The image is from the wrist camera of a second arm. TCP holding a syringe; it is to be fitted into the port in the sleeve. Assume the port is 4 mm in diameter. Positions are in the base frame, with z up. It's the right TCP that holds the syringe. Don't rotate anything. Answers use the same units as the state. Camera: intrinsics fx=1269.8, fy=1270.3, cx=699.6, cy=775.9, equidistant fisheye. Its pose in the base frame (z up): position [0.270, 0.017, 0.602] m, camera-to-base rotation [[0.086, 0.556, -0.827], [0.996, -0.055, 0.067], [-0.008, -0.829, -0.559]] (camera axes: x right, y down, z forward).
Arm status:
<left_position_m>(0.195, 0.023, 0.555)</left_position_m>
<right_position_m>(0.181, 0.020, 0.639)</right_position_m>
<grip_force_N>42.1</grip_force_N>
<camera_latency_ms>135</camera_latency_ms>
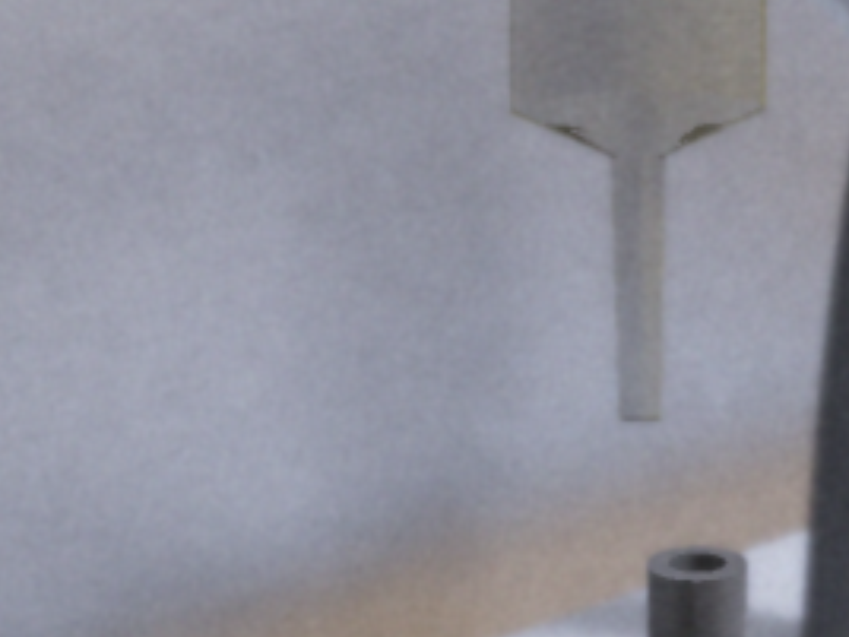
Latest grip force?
42.1 N

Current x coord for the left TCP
0.195

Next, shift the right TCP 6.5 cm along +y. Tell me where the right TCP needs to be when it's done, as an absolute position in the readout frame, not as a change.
(0.181, 0.085, 0.639)
